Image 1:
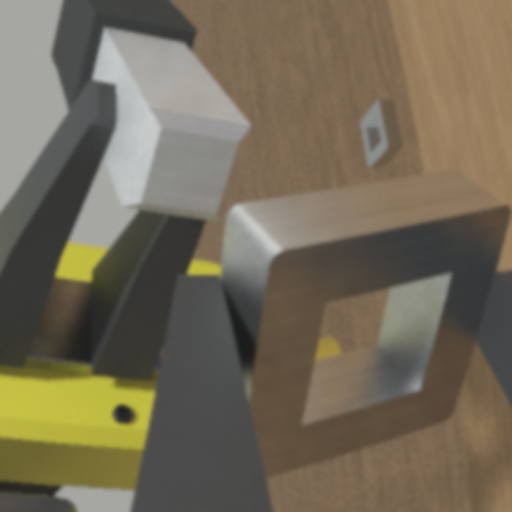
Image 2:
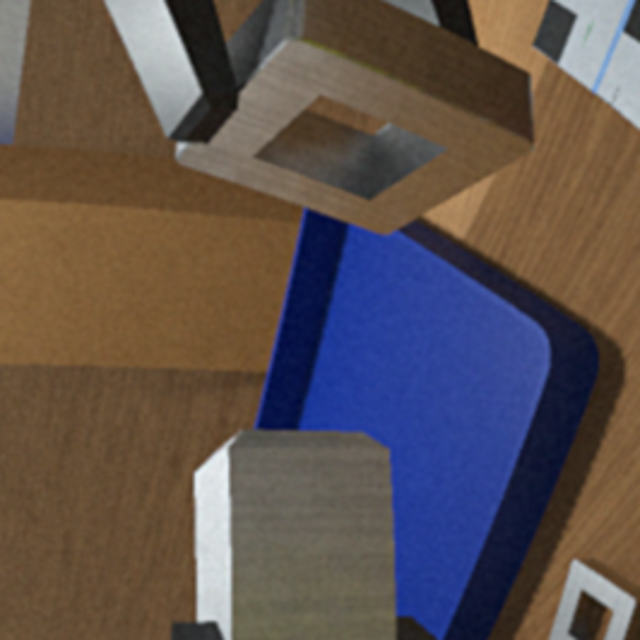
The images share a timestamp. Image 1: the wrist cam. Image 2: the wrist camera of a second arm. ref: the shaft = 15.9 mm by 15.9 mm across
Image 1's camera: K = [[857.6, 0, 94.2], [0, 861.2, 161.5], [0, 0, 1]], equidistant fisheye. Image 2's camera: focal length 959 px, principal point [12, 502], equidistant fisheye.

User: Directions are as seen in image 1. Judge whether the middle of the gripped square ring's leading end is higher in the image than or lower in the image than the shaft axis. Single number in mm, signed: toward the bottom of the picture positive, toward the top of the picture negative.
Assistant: 2.2
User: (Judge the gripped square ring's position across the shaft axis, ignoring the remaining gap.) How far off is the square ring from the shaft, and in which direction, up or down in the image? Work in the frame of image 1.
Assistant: 2.2 mm down
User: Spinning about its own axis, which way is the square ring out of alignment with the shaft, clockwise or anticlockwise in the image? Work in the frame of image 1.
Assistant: It's out anticlockwise.
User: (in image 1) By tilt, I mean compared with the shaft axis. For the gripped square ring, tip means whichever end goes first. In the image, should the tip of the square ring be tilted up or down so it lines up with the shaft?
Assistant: down
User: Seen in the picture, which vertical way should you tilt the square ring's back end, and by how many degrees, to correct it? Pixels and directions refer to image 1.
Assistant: Up, 2°
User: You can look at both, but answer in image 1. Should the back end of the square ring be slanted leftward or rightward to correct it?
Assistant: It should be slanted leftward.
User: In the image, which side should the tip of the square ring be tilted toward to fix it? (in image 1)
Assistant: Right
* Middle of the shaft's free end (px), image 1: [189, 172]
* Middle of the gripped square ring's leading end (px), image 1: [333, 303]
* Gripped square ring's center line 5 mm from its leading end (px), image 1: [355, 327]
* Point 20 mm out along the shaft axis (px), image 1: [226, 238]
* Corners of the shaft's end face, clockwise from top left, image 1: [161, 127], [239, 141], [216, 214], [140, 202]
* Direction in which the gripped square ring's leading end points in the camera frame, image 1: [-0.30, -0.42, 0.86]
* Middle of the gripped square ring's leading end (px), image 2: [347, 152]
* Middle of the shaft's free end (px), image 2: [286, 442]
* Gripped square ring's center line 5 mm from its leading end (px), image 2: [349, 115]
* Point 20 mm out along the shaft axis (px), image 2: [274, 255]
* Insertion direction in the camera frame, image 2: [0.00, 0.99, -0.12]
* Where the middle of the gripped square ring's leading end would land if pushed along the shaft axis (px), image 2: [376, 443]
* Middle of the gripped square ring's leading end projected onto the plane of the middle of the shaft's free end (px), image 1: [251, 182]
